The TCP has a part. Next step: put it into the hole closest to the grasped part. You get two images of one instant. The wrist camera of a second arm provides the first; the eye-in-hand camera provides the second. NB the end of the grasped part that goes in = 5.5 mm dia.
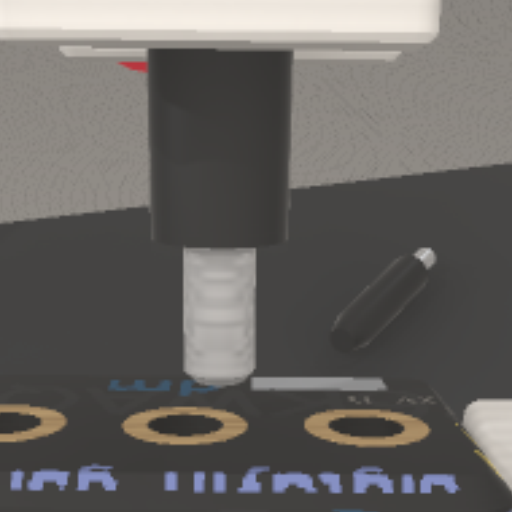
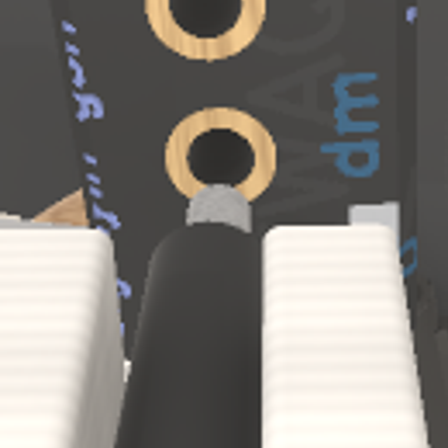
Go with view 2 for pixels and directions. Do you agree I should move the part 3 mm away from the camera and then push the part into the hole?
Not yet. That move goes the wrong way. Move the part 3 mm towards the camera. Then push it straight in.

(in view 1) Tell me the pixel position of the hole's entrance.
(185, 425)

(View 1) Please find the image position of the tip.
(219, 379)

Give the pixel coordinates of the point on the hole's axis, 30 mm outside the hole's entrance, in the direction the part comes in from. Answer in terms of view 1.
(182, 16)

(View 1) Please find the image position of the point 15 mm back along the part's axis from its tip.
(219, 182)

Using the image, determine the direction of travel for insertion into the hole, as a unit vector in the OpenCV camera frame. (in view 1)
[-0.01, 0.94, 0.34]

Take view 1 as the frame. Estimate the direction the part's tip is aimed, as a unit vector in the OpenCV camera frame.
[-0.01, 0.93, 0.37]

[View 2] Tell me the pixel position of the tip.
(220, 207)

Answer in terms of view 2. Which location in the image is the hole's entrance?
(221, 158)

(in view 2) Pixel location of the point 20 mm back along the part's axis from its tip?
(203, 341)

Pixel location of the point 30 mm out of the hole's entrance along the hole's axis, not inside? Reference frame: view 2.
(207, 361)

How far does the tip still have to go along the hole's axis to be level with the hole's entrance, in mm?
4 mm

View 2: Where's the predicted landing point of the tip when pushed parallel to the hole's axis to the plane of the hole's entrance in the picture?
(221, 185)

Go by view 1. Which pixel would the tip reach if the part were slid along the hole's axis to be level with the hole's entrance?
(218, 426)
